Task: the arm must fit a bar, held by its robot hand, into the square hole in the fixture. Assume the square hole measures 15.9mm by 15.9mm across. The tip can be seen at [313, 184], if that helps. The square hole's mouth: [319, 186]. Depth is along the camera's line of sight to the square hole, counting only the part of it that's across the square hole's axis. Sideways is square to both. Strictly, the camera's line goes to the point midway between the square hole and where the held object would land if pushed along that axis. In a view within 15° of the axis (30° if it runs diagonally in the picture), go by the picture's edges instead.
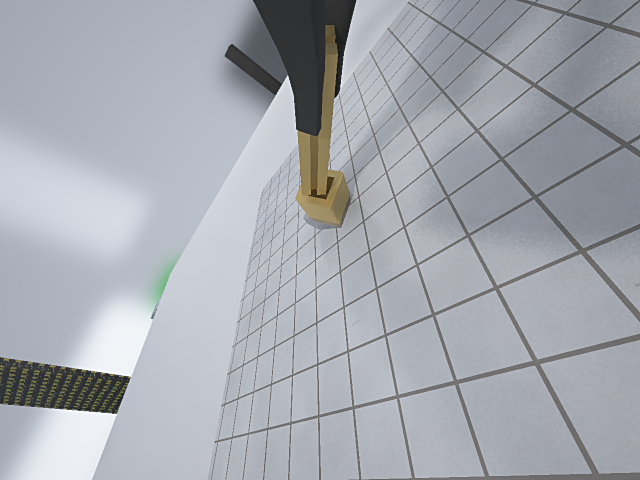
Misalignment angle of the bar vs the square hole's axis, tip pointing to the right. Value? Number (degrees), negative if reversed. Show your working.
Tip at [313, 184]
30 mm back along its center line: [313, 152]
If it were straight, that would be at [296, 156]
The difference has a component of 16.0 px to the right
At about 1.9 px/mm, that's 16.0 / 1.9 = 8.4 mm
Its back end leans asin(8.4 / 30) = 16° that way, so its tip points to the left
Final answer: -16
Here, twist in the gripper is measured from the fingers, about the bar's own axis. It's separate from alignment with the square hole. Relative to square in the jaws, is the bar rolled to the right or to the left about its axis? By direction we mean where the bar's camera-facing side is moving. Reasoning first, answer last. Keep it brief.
Across its tip, its midline runs from [301, 185] to [325, 184]
Square in the fingers, that would run from [302, 181] to [324, 188]
So it's rolled about 25° to the right
Final answer: right
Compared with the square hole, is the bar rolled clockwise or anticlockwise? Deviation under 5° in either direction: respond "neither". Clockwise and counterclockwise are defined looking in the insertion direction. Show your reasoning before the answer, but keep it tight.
Across its tip, its midline runs from [301, 185] to [325, 184]
Matched to the square hole, that would run from [302, 181] to [324, 188]
So it's rolled about 25° anticlockwise
Final answer: anticlockwise
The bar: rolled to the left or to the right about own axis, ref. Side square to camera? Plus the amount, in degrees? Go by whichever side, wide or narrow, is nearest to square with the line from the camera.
right, 3°
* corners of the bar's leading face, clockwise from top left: [301, 175], [324, 174], [325, 194], [301, 195]
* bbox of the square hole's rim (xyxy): [303, 173, 334, 199]
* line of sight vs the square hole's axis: 34°
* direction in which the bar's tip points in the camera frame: [-0.01, 0.36, 0.93]
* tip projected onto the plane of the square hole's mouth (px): [314, 186]
